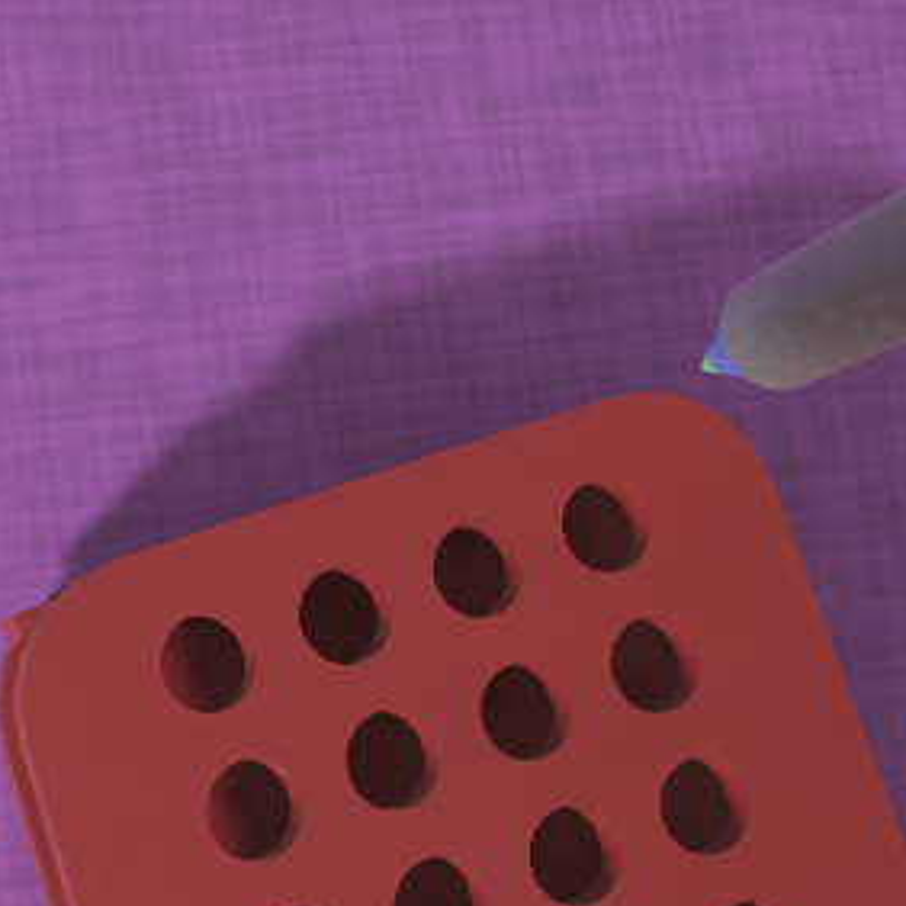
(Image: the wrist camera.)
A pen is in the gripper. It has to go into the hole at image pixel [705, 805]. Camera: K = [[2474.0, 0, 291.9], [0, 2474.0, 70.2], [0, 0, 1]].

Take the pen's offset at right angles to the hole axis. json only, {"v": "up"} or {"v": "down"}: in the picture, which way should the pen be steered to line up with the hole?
{"v": "down"}

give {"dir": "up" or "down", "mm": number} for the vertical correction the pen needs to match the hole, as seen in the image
{"dir": "down", "mm": 42.9}

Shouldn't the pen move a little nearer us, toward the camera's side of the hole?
No

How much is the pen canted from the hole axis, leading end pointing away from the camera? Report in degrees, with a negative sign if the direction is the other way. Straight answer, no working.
+4

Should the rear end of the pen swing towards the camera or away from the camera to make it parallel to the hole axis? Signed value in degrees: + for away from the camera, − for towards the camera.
+4
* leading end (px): (707, 365)
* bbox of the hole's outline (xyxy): [660, 756, 750, 856]
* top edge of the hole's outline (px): (695, 757)
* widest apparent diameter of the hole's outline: 100 px
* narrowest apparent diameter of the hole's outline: 89 px
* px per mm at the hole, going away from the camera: 8.4
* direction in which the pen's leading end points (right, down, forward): [-0.16, 0.27, 0.95]
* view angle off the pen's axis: 21°
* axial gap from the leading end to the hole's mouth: 55.8 mm
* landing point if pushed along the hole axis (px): (524, 441)
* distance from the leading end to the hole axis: 44.8 mm
